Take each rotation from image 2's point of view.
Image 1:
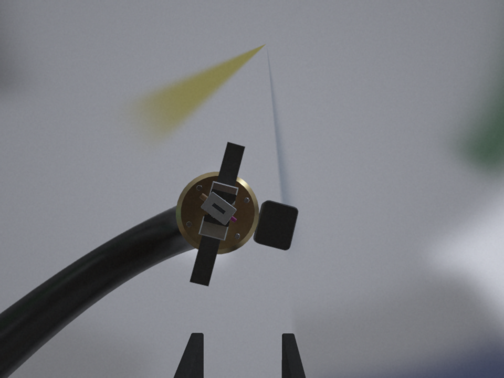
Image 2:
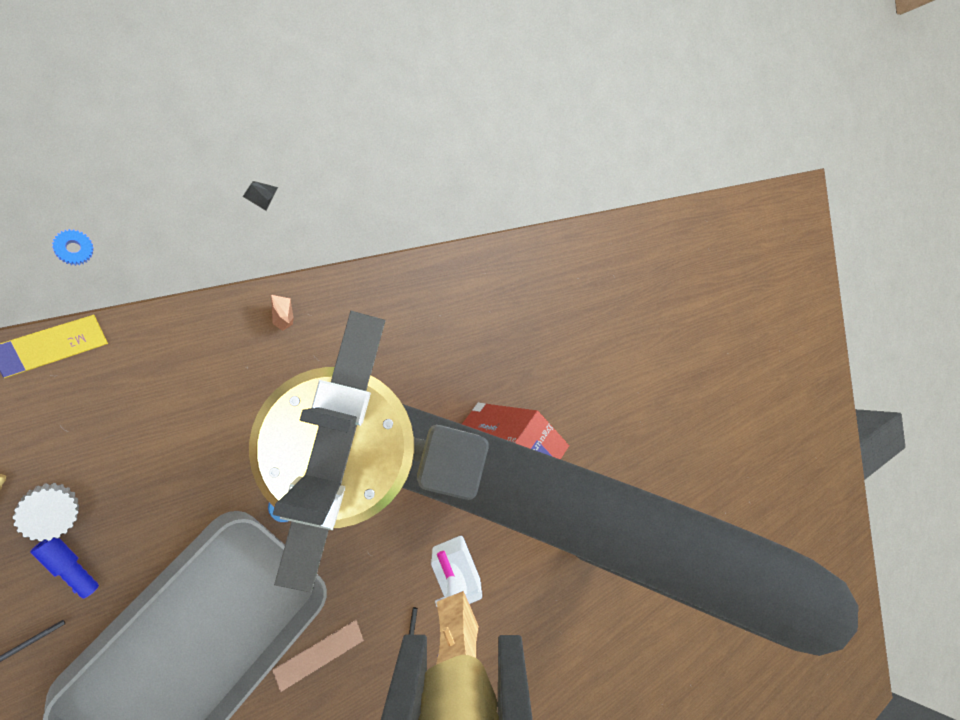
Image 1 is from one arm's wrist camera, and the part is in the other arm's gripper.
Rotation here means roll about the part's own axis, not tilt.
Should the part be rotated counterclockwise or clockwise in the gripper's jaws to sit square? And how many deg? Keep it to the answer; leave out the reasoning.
Clockwise, 22 deg
